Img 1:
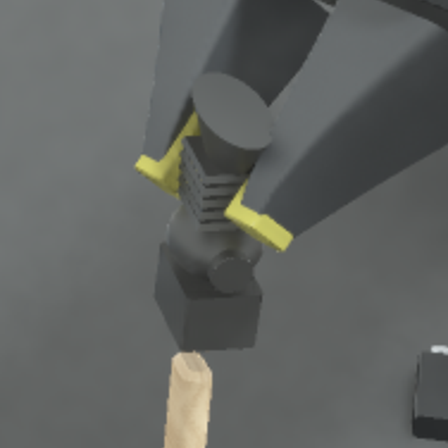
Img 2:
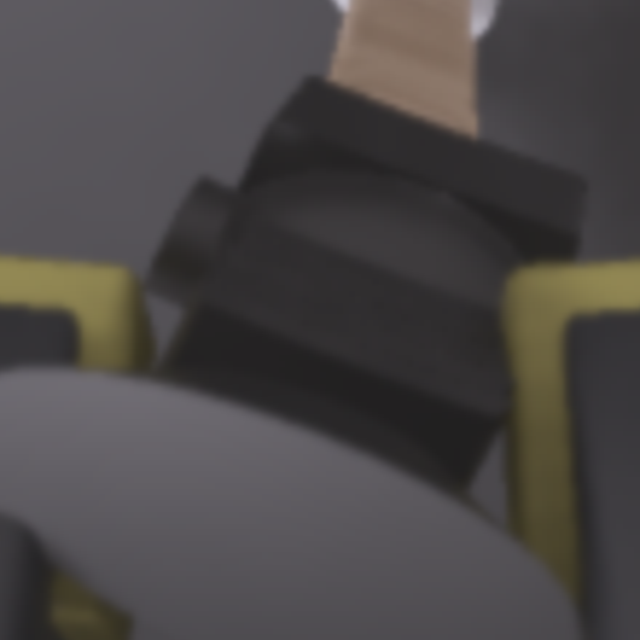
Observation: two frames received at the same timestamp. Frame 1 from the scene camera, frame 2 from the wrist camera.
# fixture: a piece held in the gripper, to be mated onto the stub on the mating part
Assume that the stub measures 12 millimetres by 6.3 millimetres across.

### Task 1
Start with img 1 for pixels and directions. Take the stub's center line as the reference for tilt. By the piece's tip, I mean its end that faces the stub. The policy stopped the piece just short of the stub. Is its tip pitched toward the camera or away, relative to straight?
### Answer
Its tip is pitched away from the camera.
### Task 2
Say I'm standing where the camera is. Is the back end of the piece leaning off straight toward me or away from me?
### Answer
Toward
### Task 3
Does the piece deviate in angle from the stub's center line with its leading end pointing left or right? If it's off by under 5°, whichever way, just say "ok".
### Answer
ok
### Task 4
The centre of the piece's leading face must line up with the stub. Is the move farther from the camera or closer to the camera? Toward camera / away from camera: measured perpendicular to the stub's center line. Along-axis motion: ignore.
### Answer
closer
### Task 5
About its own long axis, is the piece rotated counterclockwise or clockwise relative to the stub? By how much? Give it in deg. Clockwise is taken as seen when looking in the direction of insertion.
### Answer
counterclockwise, 2°
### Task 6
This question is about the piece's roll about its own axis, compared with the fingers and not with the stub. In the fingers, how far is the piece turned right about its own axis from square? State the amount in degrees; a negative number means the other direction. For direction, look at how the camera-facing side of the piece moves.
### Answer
-22
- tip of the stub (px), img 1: [193, 361]
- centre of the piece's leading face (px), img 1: [203, 321]
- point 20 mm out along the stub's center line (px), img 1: [202, 269]
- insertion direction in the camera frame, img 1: [0.00, 0.87, 0.50]
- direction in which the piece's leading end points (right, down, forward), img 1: [0.00, 0.80, 0.60]
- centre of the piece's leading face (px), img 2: [406, 215]
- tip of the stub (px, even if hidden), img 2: [396, 148]
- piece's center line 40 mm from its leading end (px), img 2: [291, 474]
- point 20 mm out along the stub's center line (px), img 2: [385, 253]
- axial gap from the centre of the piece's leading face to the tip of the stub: 7.7 mm
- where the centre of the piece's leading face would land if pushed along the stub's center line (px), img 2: [409, 177]
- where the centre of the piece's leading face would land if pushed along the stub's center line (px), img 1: [200, 356]
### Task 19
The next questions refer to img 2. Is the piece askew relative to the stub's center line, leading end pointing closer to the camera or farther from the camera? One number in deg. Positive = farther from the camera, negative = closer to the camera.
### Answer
2
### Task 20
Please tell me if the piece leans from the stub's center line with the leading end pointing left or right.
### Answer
right
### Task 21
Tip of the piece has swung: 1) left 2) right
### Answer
2
